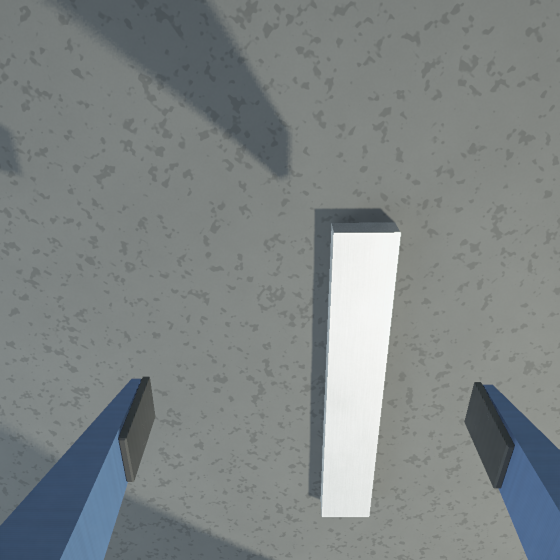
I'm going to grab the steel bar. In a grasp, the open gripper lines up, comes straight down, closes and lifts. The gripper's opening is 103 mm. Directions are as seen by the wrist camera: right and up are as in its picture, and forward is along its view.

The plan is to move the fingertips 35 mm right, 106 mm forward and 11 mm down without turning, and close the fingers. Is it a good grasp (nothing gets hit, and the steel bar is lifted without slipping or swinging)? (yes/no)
yes

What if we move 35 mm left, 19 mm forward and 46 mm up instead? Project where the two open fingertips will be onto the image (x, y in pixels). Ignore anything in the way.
[72, 258] and [353, 262]

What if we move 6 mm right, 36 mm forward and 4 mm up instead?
[192, 364] and [449, 368]

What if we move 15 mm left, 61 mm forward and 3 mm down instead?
[154, 370] and [383, 374]

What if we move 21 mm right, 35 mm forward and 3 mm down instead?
[228, 384] and [487, 388]
